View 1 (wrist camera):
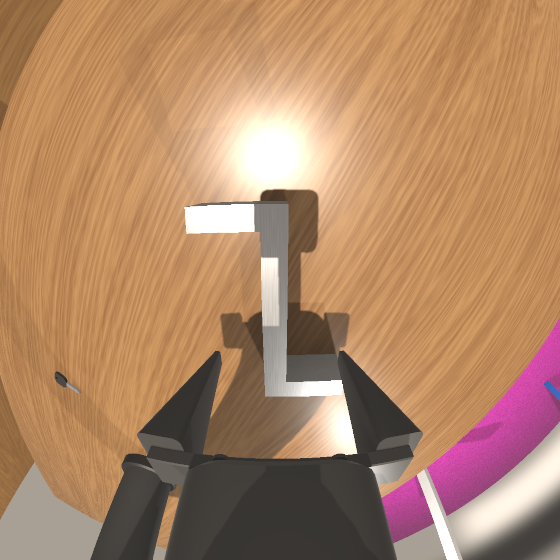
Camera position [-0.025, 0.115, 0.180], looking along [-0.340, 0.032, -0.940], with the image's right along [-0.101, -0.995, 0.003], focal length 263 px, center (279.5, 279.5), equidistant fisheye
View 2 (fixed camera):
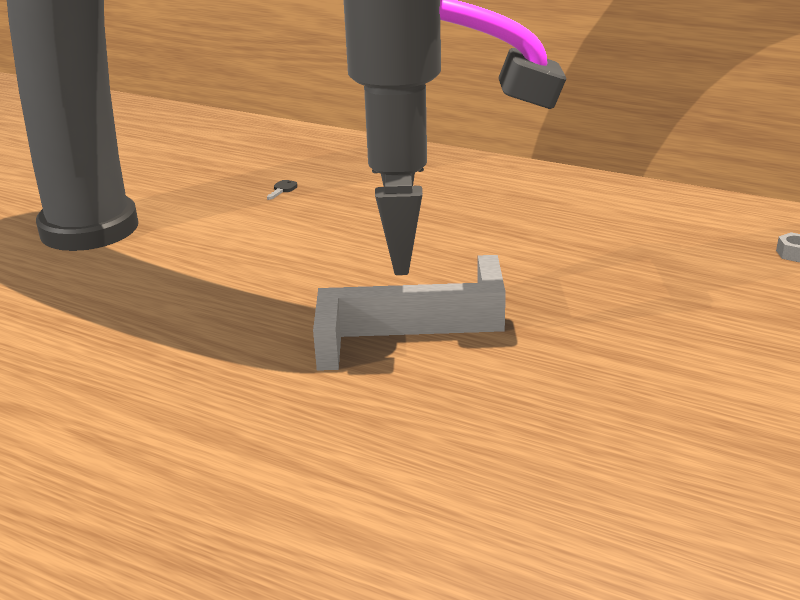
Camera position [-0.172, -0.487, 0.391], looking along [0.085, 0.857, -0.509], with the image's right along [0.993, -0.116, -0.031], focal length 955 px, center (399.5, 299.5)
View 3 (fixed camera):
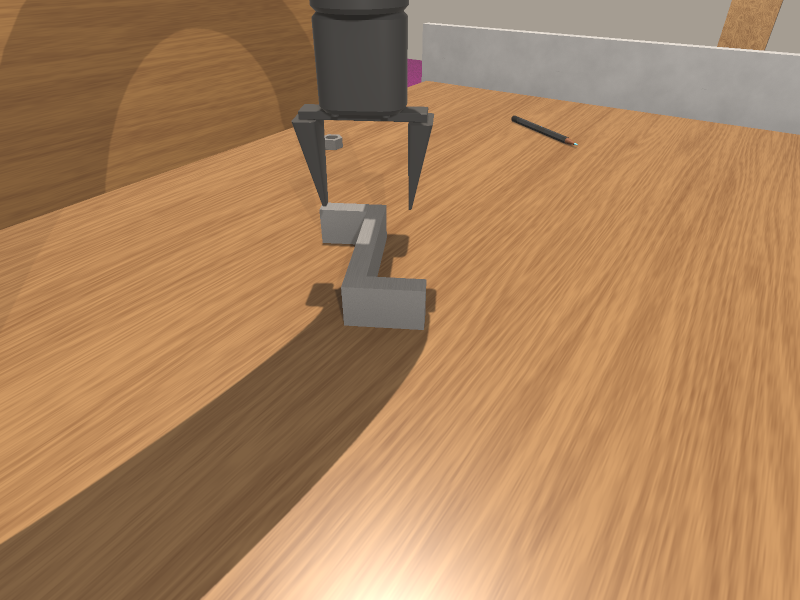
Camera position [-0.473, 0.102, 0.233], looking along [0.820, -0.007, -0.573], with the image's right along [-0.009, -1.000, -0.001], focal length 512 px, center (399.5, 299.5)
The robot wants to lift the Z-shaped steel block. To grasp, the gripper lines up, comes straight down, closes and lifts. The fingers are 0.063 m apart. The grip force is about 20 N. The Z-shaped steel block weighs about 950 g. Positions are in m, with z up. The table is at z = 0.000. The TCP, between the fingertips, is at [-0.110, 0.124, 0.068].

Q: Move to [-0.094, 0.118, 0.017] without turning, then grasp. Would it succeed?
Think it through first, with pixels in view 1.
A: Open fingertips: [238, 292] and [331, 292]
Their height above the table: 0.017 m
Way in: clear.
The fingers overlap it by 0.018 m from their tips.
Width at the pads: 0.015 m
Once gripped, the pads press on it head-on.
Weight: about 950 g
Center of mass: [275, 306], 0.010 m horizontally from the middle of where it's gripped
The pads can hold that.
Answer: Yes

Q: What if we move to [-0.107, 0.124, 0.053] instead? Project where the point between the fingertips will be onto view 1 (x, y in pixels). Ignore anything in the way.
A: [279, 339]

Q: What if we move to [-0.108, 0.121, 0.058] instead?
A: [285, 345]

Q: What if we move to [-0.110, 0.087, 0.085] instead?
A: [356, 372]
